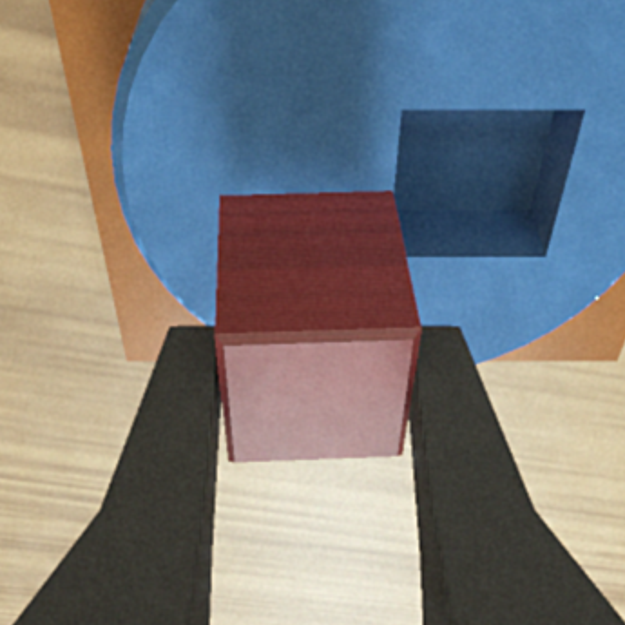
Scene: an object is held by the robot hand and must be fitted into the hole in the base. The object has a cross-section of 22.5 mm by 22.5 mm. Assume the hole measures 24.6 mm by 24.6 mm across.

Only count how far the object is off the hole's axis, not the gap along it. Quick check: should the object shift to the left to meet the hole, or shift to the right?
It should shift to the right.
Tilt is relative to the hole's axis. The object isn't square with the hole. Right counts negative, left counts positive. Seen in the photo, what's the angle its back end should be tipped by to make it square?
3°
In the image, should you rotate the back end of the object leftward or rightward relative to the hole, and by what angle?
Leftward, 3°
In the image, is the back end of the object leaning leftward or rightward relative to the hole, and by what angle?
Rightward, 3°
